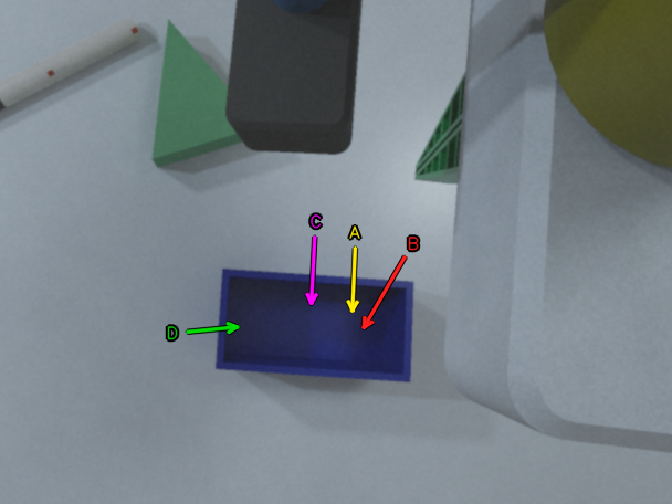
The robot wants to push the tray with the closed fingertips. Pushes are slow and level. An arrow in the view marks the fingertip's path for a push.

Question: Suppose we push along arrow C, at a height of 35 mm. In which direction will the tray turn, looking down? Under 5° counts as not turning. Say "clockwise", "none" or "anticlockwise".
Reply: none
